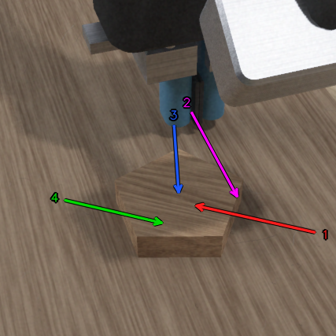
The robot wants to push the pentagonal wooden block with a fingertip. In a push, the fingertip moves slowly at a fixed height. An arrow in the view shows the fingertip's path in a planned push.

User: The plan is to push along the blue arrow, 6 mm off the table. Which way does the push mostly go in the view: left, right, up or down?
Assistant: down

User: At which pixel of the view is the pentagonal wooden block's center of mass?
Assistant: (178, 205)

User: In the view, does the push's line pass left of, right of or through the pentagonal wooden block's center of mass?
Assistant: Through it

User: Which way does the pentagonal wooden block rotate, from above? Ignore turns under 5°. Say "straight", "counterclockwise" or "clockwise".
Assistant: straight
